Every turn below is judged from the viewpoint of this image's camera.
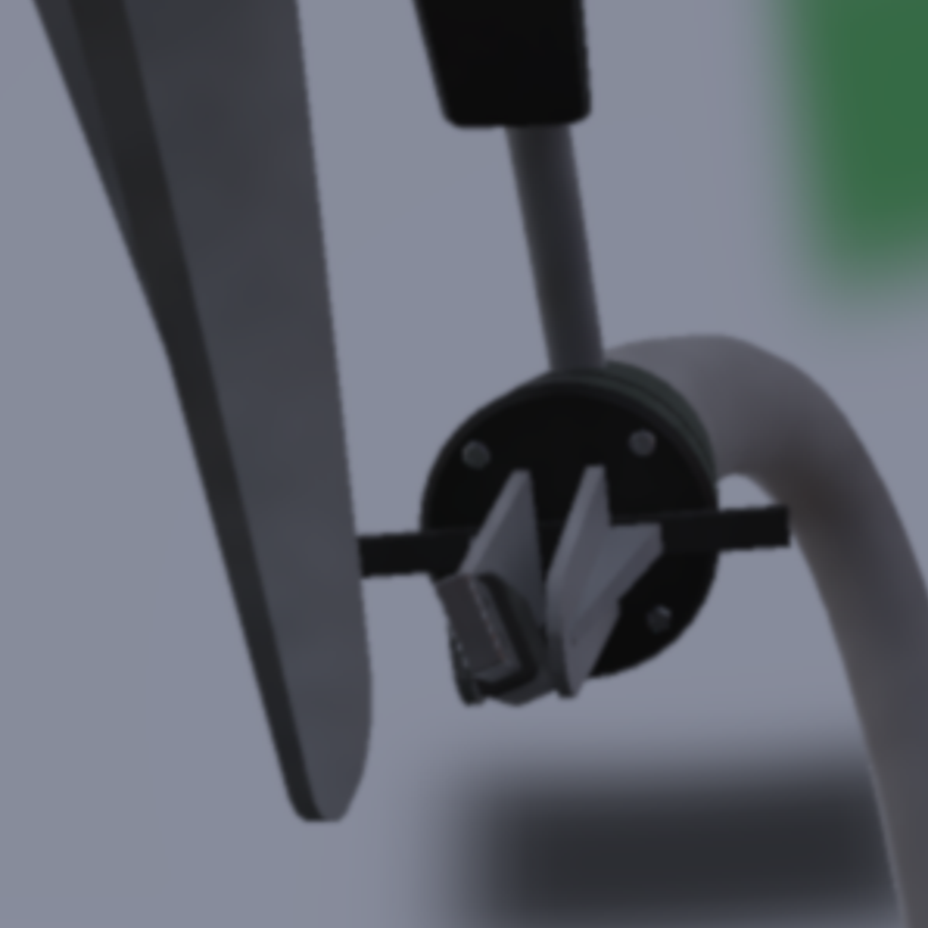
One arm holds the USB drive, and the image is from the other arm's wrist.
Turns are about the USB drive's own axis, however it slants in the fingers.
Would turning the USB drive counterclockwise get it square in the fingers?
No

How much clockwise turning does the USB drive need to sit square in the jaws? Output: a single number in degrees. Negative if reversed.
19
